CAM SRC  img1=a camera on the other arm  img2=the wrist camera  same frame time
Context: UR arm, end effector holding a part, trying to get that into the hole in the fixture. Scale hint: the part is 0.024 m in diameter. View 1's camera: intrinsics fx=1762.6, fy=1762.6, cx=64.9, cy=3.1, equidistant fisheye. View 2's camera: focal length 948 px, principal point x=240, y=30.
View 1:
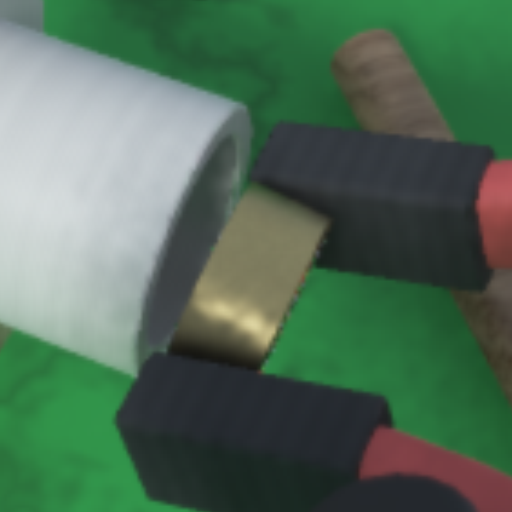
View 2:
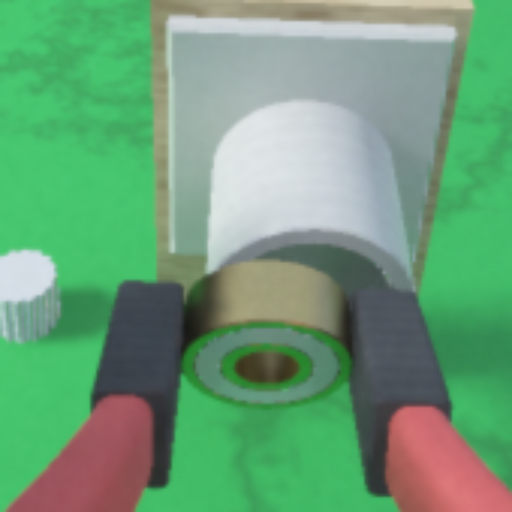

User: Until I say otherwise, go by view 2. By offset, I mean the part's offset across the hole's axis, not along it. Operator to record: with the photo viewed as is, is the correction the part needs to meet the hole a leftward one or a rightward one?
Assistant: Rightward
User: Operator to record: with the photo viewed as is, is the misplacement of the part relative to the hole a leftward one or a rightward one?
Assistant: Leftward
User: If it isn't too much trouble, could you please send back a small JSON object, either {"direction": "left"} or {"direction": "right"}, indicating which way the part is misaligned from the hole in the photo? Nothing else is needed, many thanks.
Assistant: {"direction": "left"}
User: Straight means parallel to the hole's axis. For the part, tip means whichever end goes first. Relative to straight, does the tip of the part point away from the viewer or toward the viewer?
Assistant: toward
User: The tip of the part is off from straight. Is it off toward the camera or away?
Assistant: toward
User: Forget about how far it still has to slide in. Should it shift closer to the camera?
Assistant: No
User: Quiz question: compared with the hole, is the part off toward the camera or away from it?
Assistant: Toward it
